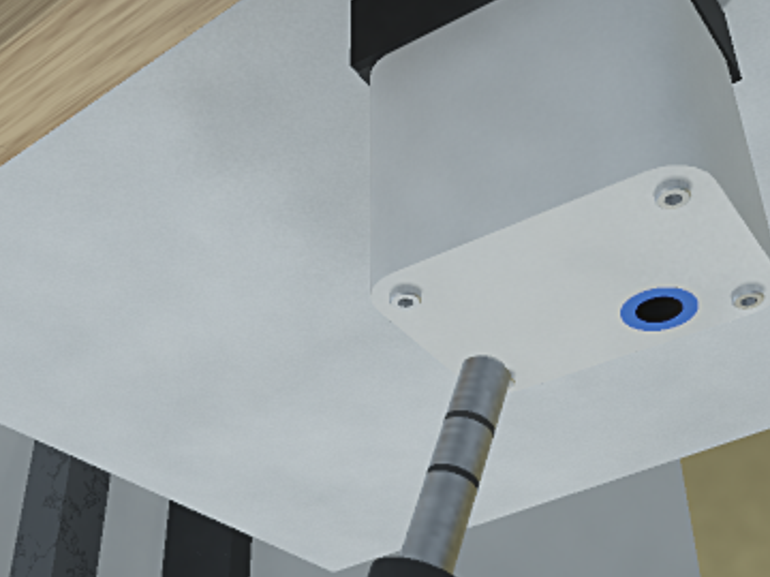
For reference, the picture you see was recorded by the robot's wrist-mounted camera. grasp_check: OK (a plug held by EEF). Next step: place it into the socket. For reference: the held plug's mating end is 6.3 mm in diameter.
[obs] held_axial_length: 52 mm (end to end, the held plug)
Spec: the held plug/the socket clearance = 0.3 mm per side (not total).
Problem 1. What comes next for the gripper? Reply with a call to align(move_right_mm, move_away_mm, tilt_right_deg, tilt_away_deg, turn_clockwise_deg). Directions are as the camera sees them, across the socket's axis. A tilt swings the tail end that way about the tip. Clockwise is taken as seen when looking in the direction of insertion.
align(23.7, 22.2, 18, 5, 0)
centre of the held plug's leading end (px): [488, 365]
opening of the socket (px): [659, 309]
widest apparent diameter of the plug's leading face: 35 px
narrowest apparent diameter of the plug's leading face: 19 px
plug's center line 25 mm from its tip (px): [433, 542]
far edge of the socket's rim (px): [659, 322]
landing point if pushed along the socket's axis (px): [479, 240]
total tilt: 18°
